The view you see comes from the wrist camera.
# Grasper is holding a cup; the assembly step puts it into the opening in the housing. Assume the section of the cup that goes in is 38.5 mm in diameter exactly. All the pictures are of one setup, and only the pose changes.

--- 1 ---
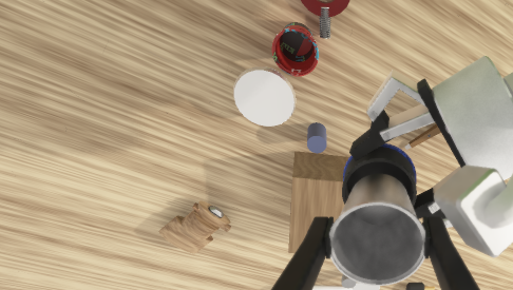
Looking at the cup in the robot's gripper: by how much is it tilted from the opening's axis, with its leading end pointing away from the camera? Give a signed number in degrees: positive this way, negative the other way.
0
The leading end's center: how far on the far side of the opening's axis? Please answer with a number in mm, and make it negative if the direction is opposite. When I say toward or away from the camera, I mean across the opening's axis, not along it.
0.0
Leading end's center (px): (379, 200)
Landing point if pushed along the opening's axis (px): (379, 194)

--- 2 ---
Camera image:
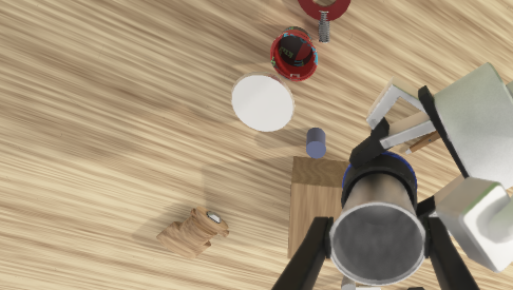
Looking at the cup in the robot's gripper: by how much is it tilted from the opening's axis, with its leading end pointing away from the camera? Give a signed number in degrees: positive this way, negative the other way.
0
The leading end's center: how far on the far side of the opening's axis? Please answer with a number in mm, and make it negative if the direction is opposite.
-2.6
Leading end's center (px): (379, 200)
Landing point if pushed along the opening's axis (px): (379, 199)

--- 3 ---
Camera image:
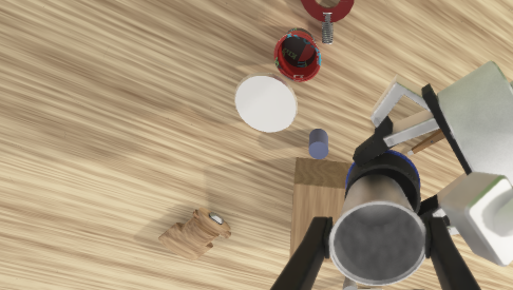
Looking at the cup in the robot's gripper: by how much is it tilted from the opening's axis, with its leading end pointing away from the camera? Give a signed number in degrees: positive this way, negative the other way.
0
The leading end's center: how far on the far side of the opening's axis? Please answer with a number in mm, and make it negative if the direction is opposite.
-0.9
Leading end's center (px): (375, 201)
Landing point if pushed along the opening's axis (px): (375, 199)

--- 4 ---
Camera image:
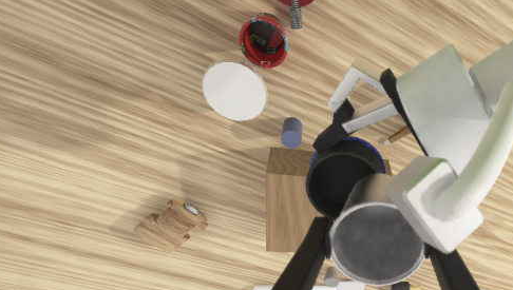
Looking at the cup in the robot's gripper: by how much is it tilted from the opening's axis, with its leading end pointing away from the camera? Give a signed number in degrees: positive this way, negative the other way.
0
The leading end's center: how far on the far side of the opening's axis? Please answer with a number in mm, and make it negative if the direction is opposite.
4.0
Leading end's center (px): (379, 200)
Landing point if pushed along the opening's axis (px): (379, 198)

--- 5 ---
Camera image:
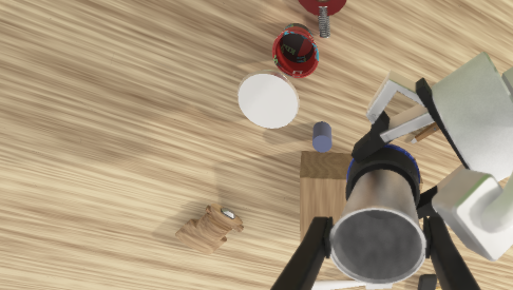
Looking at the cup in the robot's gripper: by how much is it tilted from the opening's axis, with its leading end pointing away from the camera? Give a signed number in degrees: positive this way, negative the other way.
-4
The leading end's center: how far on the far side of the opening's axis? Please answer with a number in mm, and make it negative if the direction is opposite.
-5.2
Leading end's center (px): (382, 195)
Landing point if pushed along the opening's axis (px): (382, 188)

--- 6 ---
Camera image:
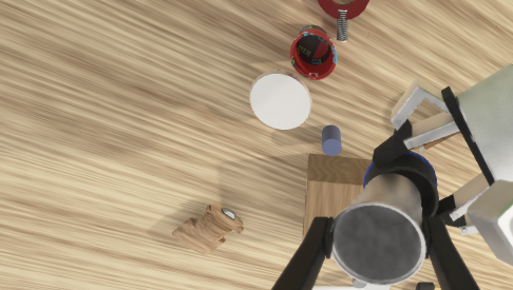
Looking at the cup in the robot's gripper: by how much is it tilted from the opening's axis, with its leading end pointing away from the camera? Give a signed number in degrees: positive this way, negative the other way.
1
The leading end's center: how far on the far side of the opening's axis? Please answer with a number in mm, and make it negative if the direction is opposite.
-5.1
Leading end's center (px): (391, 200)
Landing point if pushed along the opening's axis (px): (391, 195)

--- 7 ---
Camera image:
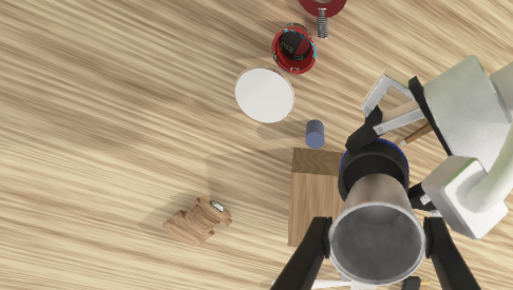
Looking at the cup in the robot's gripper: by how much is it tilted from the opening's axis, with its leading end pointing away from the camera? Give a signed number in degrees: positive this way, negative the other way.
0
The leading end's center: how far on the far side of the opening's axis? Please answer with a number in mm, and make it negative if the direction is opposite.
-1.3
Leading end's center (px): (377, 200)
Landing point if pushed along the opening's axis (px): (378, 184)

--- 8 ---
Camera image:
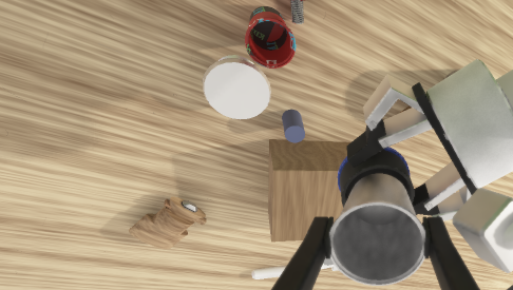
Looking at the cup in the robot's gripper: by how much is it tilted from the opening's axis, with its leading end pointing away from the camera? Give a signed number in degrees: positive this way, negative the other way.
9
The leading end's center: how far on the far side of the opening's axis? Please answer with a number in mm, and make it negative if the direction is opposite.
-6.6
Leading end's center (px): (379, 200)
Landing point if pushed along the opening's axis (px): (376, 190)
